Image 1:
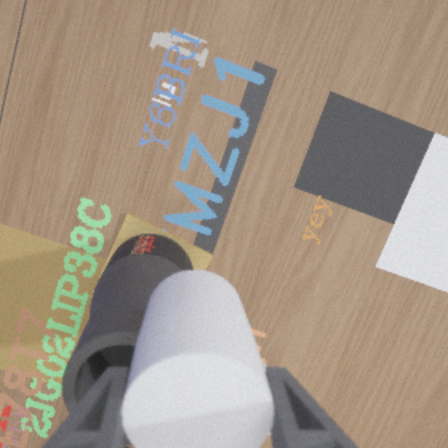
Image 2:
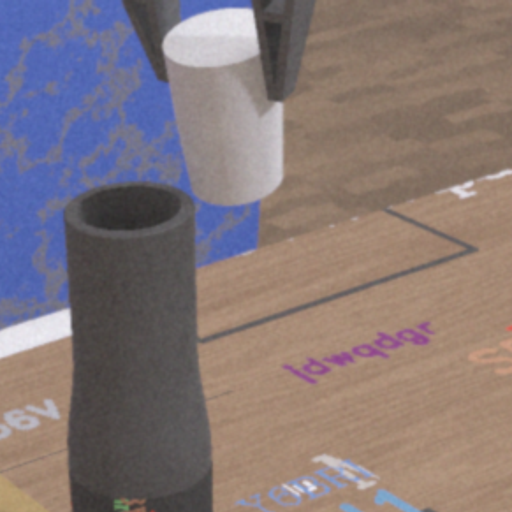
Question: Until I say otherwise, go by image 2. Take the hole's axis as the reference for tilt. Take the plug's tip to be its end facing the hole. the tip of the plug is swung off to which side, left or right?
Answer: right

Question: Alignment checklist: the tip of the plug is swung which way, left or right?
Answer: right

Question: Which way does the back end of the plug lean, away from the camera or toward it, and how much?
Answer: Toward the camera, 8 degrees.

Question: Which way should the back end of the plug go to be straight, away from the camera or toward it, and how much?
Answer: Away from the camera, 8 degrees.

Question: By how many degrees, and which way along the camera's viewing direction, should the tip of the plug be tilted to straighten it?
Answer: 8° toward the camera

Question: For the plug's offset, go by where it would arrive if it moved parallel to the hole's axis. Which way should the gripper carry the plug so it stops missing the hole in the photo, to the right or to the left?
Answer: It should carry it to the left.

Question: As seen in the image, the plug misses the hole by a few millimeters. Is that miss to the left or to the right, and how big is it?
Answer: To the right, 26.1 mm

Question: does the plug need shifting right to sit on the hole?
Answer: no

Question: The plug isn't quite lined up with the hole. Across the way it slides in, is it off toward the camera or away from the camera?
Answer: away
